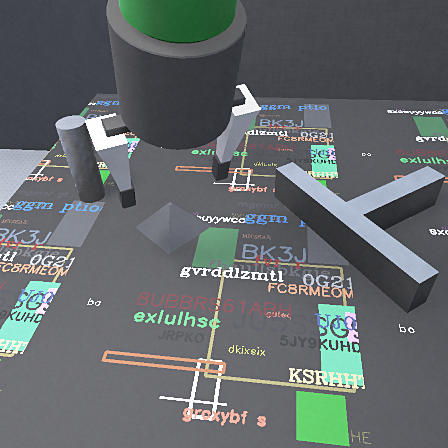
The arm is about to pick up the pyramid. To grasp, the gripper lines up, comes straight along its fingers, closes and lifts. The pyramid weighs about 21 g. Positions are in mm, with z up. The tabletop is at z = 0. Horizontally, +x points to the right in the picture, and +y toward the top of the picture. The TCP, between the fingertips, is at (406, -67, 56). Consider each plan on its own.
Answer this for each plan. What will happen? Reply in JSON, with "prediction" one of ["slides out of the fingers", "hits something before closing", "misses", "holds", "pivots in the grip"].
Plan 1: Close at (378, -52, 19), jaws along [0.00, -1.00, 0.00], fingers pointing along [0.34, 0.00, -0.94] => {"prediction": "misses"}
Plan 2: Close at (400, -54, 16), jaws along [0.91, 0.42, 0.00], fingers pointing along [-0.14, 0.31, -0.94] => {"prediction": "slides out of the fingers"}
